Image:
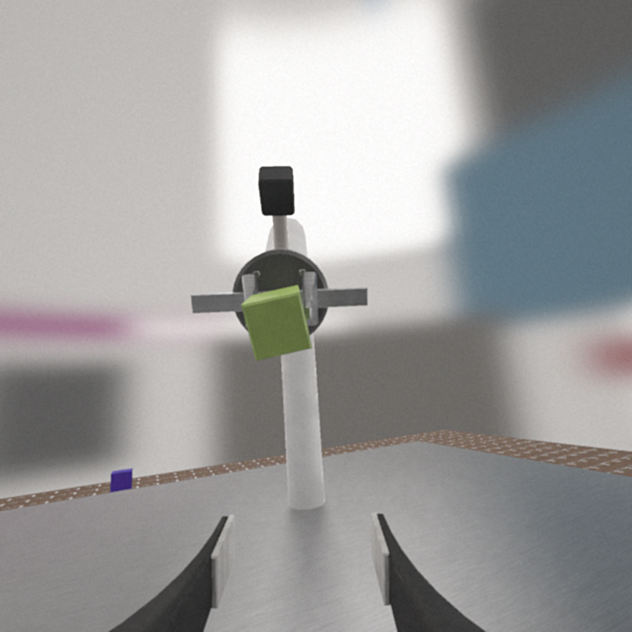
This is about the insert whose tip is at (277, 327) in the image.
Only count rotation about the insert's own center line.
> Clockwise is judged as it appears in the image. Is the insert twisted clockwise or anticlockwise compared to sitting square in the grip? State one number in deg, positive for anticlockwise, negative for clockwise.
10
